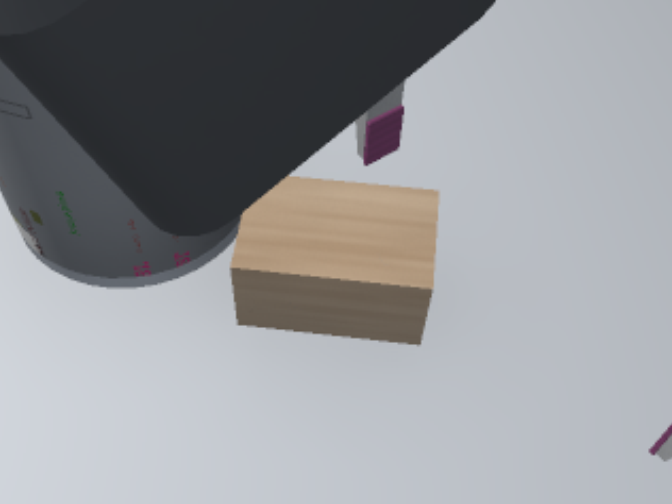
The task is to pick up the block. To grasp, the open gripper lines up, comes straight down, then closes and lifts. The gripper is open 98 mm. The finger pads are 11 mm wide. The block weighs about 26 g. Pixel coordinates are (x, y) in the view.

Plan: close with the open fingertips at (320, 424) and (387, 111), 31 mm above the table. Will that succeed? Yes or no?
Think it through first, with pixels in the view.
Way in: clear.
Between the pads: nothing. They close 5 mm short of it.
Answer: No
